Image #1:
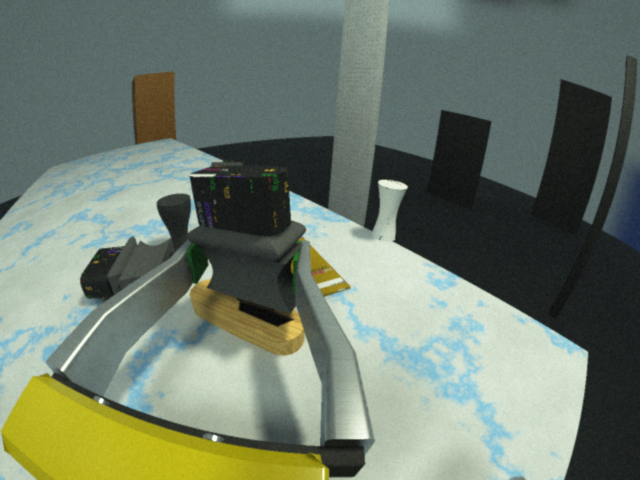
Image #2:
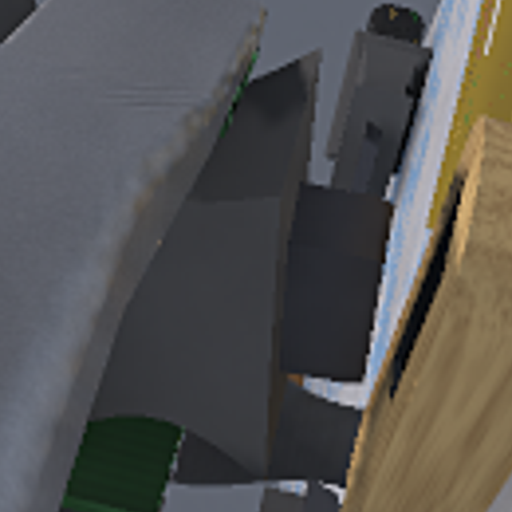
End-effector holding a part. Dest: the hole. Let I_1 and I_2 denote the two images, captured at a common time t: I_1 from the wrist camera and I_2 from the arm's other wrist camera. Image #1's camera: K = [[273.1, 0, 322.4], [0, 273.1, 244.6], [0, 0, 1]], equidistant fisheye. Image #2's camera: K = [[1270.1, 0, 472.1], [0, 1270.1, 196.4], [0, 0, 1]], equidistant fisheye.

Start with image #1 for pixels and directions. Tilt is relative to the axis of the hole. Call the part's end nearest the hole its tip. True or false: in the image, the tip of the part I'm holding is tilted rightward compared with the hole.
True
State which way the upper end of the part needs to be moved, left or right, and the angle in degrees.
Right, 4 degrees
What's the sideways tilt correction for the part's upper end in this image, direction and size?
Right, 4°
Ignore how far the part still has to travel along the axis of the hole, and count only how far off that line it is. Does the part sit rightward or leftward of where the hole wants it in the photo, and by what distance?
Leftward, 2.4 mm
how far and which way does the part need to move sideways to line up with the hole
2.4 mm right
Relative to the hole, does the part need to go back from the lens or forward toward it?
Forward toward the lens, 4.2 mm.
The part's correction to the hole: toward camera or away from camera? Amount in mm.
Toward camera, 4.2 mm.
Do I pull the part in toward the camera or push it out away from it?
Pull it in toward the camera, 4.2 mm.
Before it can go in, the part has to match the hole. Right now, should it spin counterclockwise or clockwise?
clockwise
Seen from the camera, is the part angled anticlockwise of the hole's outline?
Yes
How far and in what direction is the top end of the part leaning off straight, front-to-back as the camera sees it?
3° away from the camera
